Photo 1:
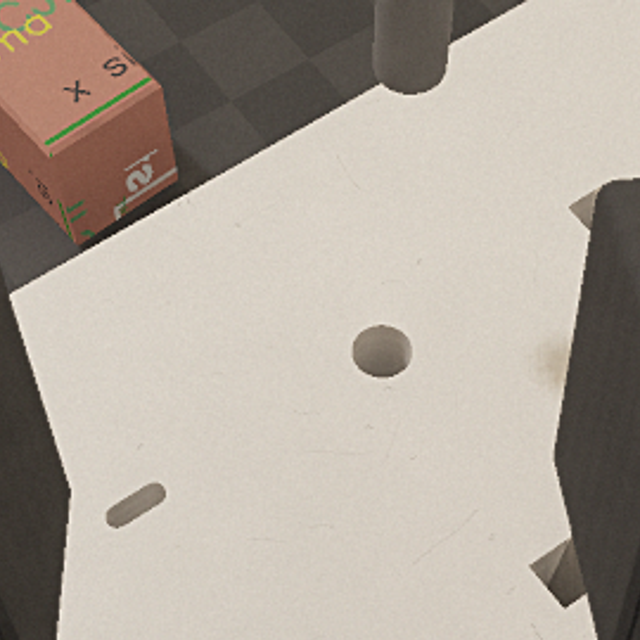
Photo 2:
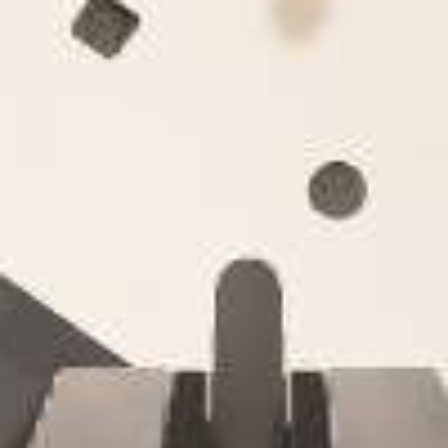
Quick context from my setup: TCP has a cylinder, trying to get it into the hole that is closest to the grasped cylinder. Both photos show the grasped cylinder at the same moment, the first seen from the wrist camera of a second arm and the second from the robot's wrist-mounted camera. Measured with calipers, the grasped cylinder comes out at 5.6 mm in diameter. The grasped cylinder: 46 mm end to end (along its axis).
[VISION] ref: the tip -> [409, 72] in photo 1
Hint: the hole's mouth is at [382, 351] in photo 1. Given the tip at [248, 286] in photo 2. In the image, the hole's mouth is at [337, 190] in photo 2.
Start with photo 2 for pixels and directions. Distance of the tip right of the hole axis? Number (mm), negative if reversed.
-7.8
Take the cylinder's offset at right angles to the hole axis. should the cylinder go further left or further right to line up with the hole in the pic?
further right
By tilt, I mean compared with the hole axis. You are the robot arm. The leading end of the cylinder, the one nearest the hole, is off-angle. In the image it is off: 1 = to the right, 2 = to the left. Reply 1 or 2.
2
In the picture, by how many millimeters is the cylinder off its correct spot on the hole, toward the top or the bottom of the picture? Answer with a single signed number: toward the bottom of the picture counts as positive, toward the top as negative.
+1.5 mm
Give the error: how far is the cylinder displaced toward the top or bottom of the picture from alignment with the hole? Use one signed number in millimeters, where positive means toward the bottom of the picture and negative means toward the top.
+1.5 mm
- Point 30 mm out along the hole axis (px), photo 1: [399, 128]
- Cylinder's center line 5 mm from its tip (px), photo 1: [413, 21]
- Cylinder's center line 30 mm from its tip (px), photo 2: [248, 407]
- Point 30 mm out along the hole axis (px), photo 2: [340, 279]
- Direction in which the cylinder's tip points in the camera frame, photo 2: [0.00, -0.18, 0.98]
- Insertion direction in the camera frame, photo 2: [0.03, -0.18, 0.98]
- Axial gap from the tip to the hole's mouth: 27.2 mm
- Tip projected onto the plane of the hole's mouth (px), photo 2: [257, 204]
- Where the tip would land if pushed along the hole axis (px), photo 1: [392, 281]
